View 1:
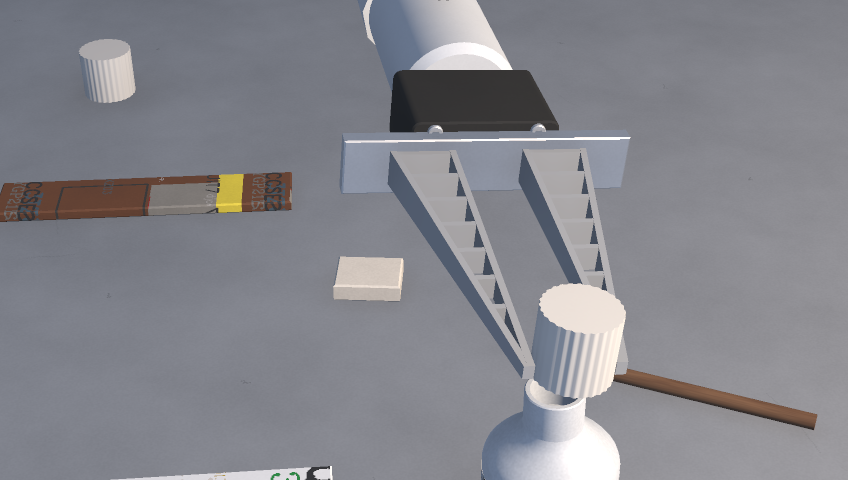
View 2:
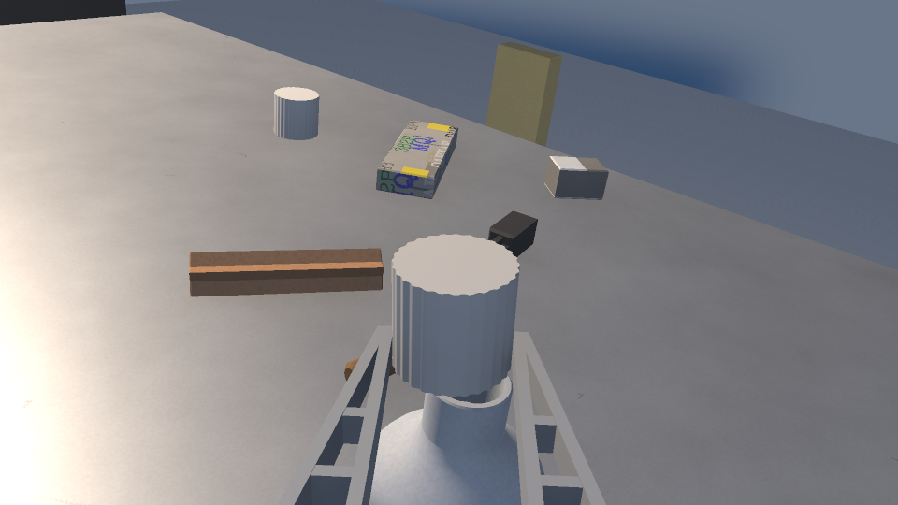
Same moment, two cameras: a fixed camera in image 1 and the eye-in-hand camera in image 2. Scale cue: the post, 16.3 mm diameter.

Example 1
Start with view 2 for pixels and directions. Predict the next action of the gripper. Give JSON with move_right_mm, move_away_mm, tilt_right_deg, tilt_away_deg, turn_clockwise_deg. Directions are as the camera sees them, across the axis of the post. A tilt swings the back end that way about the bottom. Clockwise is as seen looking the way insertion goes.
{"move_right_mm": 4.1, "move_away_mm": 1.0, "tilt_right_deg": 5, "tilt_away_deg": 0, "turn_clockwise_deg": 0}
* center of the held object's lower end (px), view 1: (571, 371)
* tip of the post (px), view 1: (555, 389)
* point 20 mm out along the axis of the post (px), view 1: (559, 328)
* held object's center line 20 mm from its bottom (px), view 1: (582, 309)
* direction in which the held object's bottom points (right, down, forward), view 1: [-0.08, 0.83, 0.54]
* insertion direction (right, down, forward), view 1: [0.00, 0.83, 0.55]
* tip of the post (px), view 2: (470, 380)
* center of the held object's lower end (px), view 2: (451, 359)
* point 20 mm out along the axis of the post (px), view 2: (485, 290)
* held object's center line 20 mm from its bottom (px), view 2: (455, 264)
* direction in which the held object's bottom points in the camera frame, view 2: [-0.03, 0.88, 0.47]
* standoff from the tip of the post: 4.9 mm
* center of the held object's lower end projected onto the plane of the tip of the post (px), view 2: (448, 380)
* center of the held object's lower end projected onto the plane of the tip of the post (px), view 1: (570, 386)
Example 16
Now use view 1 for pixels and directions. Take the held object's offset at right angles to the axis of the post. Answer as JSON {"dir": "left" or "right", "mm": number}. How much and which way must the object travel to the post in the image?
{"dir": "left", "mm": 3.8}
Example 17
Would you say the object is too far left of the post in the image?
No
